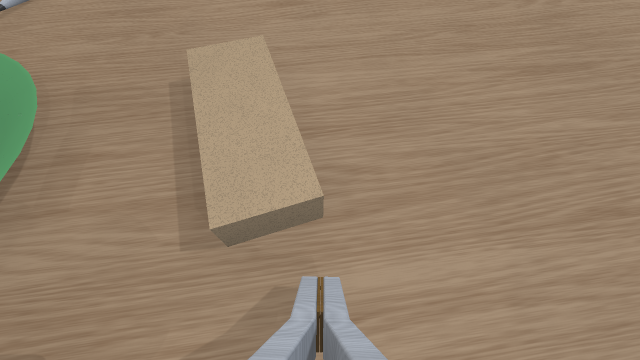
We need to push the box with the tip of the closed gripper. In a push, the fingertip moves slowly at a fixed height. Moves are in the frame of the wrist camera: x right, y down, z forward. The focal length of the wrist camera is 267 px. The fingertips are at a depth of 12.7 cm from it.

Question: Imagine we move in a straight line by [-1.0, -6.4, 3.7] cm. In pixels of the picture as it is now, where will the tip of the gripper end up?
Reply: [303, 163]

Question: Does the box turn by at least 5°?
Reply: Yes

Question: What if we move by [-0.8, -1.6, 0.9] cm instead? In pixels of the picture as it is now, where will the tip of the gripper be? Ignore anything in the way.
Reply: [304, 254]

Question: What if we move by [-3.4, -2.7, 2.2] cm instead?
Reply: [259, 229]

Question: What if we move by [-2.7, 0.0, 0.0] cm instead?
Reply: [263, 294]
